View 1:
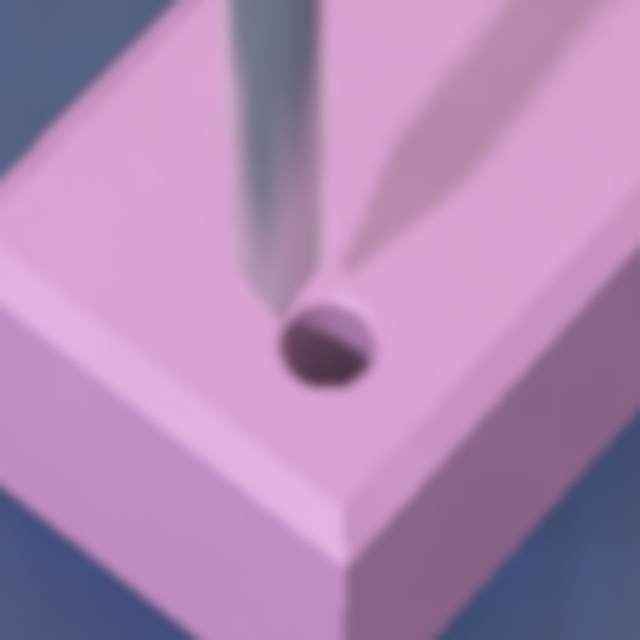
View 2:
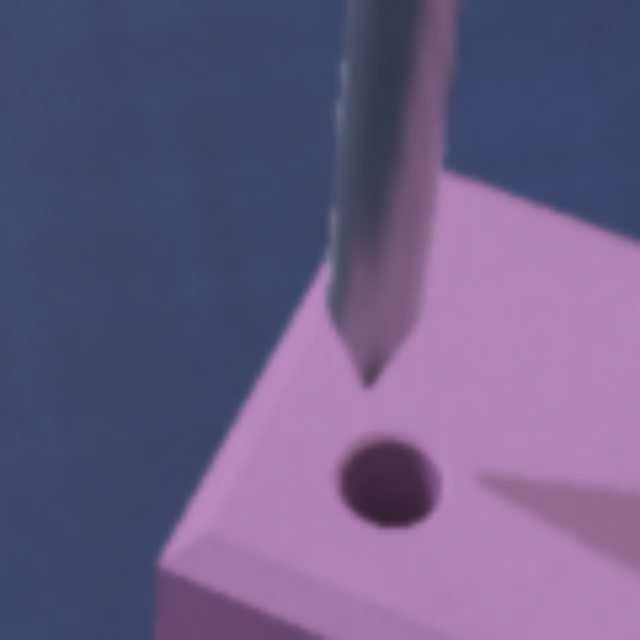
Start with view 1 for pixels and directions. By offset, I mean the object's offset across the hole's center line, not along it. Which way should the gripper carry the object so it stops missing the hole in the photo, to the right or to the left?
It should carry it to the right.
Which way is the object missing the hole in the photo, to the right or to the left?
It's missing it to the left.
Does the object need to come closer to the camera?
No.
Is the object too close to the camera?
Yes.
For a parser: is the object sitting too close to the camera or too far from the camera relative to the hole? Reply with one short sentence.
It is too close to the camera.
